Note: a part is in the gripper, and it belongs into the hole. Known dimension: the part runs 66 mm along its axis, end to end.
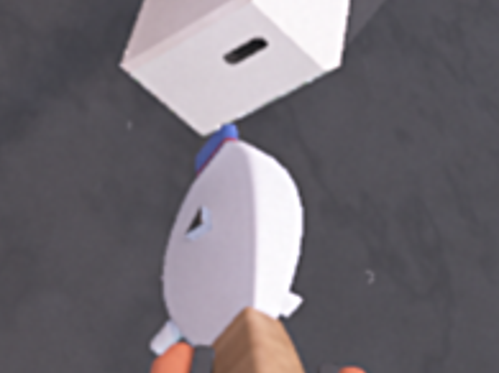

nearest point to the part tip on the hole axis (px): (223, 139)
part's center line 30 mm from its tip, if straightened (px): (157, 371)
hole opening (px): (245, 51)
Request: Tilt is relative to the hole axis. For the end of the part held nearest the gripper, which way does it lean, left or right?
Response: right
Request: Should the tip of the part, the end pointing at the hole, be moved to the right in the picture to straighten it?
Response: Yes
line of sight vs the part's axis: 29.3°
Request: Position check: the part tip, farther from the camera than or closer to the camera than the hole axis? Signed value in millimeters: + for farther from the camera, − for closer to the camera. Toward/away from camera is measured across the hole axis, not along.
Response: 1.1
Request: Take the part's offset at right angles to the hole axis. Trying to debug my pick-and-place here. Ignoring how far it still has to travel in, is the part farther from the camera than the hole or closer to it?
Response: Farther
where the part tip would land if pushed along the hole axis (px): (237, 56)
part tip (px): (215, 144)
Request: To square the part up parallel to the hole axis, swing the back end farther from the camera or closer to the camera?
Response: farther
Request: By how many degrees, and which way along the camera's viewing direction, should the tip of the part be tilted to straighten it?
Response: 21.5° toward the camera
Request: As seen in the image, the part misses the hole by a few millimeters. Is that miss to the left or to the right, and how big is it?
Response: To the left, 0.7 mm
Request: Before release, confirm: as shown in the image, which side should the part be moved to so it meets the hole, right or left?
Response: Right
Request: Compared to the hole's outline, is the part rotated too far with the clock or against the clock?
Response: against
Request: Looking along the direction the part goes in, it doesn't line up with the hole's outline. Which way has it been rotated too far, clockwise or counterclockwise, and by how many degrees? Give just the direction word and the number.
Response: counterclockwise 12.5
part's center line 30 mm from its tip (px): (238, 306)
